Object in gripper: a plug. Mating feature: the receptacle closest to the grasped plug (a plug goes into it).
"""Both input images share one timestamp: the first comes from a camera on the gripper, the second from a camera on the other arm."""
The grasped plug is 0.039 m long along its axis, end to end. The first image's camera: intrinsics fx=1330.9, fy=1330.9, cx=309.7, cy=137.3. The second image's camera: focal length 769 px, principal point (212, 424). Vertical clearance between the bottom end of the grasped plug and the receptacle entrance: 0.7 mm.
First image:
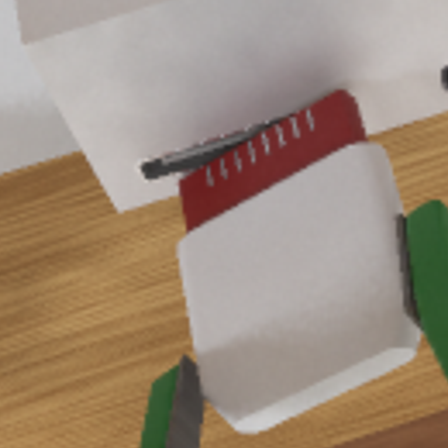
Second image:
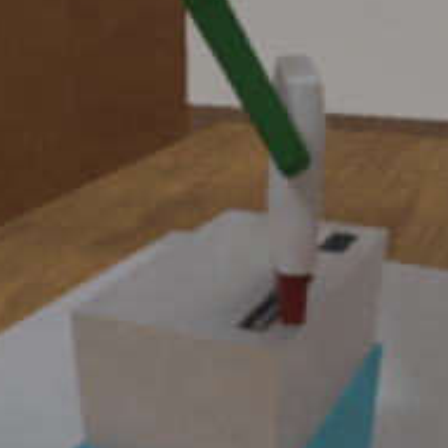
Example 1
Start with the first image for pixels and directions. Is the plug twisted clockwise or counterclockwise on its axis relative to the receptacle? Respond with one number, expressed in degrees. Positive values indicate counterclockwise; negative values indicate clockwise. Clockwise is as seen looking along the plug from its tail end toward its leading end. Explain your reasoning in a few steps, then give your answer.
Across its leading end, its midline runs from (184, 186) to (350, 92)
Matched to the receptacle, that would run from (165, 168) to (364, 114)
So it's rolled about 24° counterclockwise
Final answer: 24
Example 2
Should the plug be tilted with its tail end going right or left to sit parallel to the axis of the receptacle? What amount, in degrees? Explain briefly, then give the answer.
Leading end at (265, 141)
30 mm back along its center line: (308, 326)
If it were straight, that would be at (316, 322)
The difference has a component of 9.5 px left
At about 7.69 px/mm, that's 9.5 / 7.69 = 1.2 mm
Its tail end leans asin(1.2 / 30) = 2° that way, so its leading end points right
Final answer: right, 2°
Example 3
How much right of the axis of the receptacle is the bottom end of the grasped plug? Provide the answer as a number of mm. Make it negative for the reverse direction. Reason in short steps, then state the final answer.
Leading end at (265, 141), receptacle at (241, 142)
Gap along the axis ≈ 0.7 mm
Pushed straight in, it lands at (263, 137)
Its miss has a component of 22.6 px right
Scale that way ≈ 7.0 px/mm
Offset = 22.6 / 7.0 = 3.2 mm
Final answer: 3.2
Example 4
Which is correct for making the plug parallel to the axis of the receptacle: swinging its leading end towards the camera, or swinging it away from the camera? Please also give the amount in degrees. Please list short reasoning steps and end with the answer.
If it were straight, the plug would be seen about 55° from end-on
It's seen about 56° from end-on
Its tail end leans 56 - 55 = 1° away from the camera, so its leading end points towards the camera
Final answer: away, 1°
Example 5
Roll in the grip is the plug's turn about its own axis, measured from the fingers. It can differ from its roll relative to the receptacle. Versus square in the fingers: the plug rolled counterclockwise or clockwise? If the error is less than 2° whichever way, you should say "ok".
ok
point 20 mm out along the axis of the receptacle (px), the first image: (273, 259)
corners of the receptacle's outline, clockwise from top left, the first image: (137, 164), (338, 102), (343, 120), (147, 181)
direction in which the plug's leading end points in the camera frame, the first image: [-0.21, -0.81, 0.56]
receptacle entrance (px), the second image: (279, 299)
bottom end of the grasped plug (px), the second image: (287, 290)
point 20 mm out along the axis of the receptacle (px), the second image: (284, 193)
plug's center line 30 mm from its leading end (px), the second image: (295, 127)
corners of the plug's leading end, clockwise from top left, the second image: (272, 261), (294, 261), (305, 325), (279, 325)
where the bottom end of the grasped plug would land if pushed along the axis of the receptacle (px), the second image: (287, 294)
